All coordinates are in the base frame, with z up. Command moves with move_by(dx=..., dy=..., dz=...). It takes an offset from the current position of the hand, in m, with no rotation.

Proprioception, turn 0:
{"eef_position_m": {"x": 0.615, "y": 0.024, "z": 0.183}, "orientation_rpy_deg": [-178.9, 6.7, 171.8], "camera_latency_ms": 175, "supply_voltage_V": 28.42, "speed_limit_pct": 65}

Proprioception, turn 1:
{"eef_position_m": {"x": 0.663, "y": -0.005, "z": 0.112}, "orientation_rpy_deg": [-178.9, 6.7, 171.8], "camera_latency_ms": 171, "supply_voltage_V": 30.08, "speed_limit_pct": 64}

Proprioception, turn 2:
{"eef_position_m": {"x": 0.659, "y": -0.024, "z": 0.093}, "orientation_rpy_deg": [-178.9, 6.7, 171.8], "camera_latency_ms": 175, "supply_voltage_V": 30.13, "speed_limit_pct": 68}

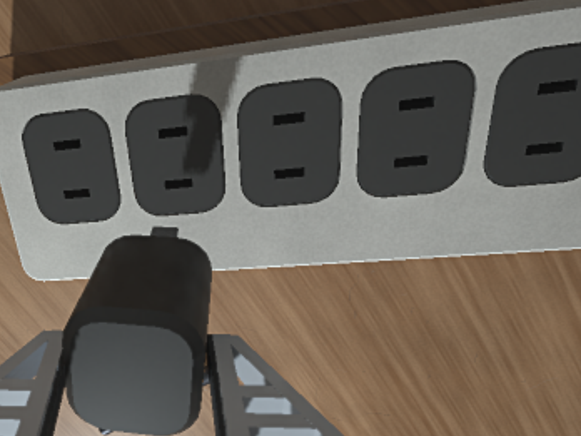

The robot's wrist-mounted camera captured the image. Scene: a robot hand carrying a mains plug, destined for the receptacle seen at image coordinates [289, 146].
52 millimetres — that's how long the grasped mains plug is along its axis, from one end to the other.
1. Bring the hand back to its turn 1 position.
move_by(dx=0.004, dy=0.019, dz=0.019)
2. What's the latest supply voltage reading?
30.13 V
